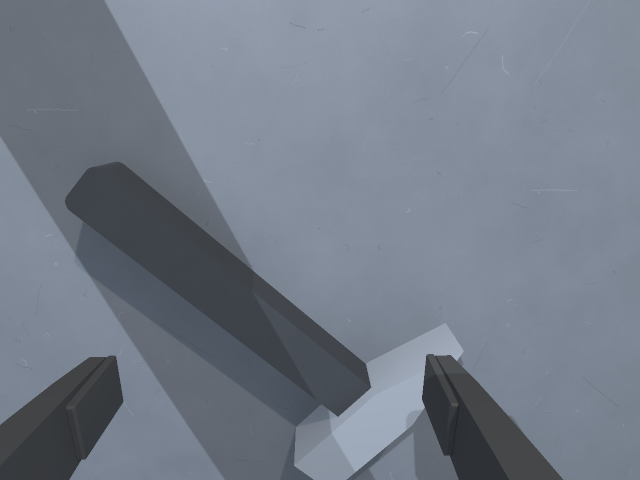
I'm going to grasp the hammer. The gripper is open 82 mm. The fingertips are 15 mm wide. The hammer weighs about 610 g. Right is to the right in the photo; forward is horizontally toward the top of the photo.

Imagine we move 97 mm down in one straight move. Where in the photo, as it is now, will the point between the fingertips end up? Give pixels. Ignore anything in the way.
(290, 256)

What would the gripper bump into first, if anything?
The hammer

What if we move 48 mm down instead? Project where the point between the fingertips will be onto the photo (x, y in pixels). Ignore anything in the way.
(284, 299)

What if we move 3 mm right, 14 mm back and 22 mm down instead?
(289, 372)

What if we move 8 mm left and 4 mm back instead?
(244, 390)
